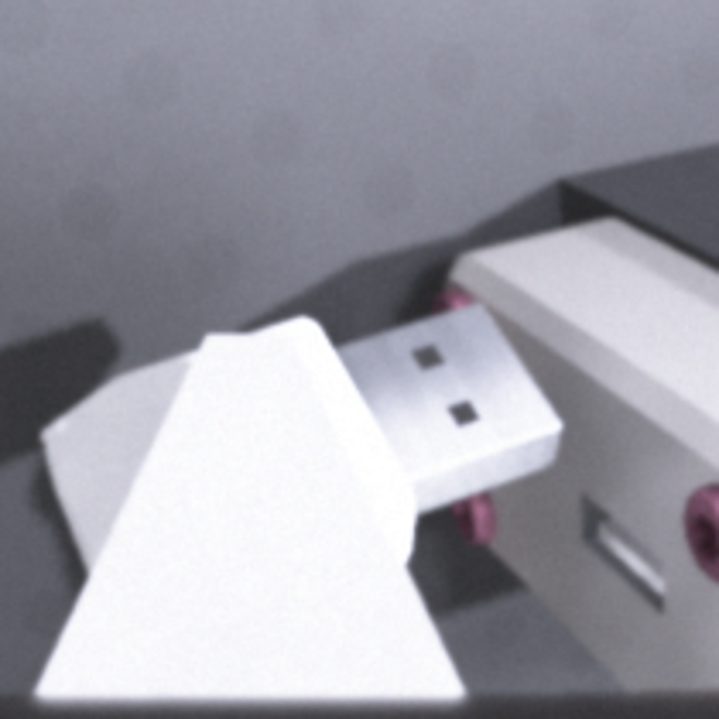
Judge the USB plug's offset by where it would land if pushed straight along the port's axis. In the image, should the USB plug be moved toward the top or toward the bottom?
Bottom

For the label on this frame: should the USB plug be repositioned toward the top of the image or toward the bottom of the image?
Bottom

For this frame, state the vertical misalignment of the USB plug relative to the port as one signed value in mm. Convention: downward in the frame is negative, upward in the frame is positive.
+13.9 mm

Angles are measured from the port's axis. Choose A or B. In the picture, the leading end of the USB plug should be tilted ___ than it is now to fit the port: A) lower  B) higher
A

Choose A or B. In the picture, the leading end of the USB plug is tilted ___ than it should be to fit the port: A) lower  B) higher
B

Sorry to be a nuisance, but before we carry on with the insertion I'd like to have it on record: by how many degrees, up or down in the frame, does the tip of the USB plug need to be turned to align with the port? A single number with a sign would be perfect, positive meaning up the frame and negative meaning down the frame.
-2.5°

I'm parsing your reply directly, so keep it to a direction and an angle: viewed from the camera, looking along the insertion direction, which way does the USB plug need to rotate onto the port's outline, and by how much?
counterclockwise 25.7°

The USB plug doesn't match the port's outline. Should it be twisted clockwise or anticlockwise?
anticlockwise

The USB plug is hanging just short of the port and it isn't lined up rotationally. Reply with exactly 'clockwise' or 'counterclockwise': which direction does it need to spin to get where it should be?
counterclockwise

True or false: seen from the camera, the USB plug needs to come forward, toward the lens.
False

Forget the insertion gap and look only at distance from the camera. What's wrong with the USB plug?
Too close to the camera.
